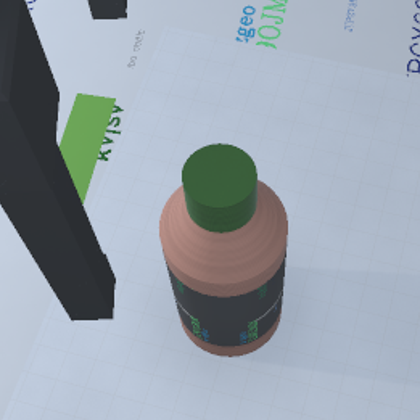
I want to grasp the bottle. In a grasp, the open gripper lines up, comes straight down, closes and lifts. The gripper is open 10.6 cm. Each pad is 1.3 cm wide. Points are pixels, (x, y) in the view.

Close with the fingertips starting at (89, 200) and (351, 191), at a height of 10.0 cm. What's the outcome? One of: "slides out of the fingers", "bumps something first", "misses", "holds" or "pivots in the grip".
holds
